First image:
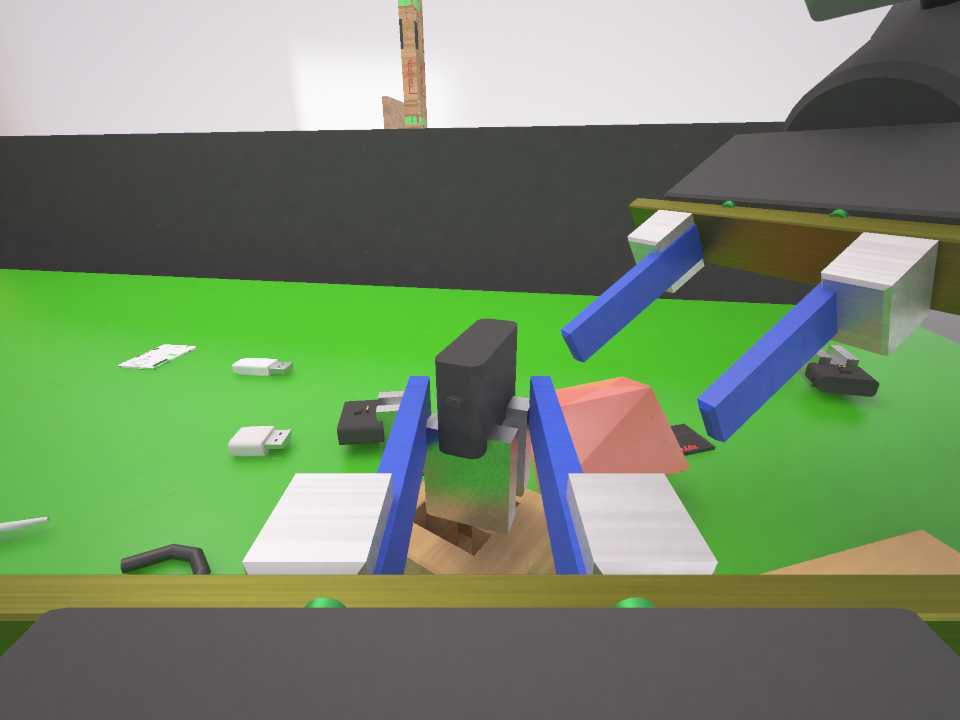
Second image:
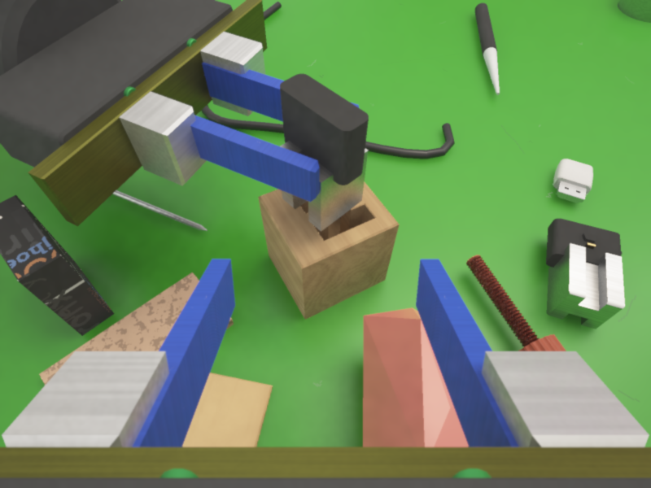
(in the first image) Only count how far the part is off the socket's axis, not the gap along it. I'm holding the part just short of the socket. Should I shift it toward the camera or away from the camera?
I should shift it away from the camera.

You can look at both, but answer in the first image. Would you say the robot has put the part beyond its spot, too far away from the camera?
No

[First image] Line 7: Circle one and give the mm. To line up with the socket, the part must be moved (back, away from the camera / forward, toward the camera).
Back, away from the camera, 3.9 mm

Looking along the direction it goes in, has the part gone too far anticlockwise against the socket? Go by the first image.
Yes

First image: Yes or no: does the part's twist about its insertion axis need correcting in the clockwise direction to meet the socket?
Yes

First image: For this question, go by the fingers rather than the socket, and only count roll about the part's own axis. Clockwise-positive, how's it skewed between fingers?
+20°

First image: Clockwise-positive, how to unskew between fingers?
-20°

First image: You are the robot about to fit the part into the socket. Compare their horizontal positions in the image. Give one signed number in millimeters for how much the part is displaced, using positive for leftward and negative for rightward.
-4.7 mm
